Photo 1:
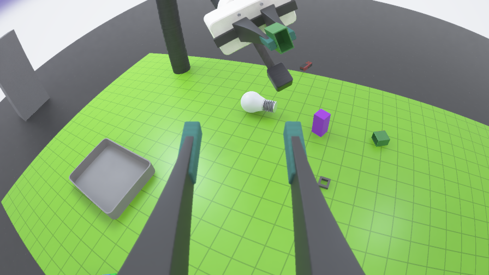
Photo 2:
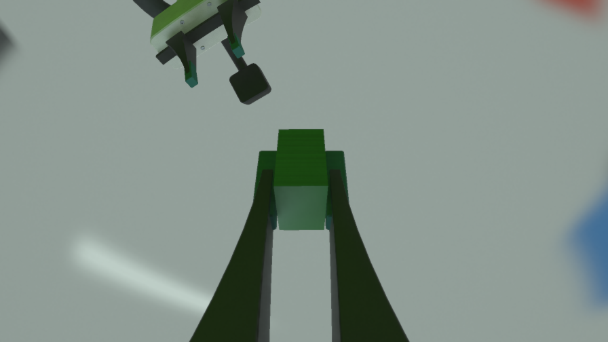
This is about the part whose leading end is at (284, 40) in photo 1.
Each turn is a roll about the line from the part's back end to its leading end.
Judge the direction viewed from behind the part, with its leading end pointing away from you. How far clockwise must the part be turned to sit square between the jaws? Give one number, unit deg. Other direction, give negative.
0
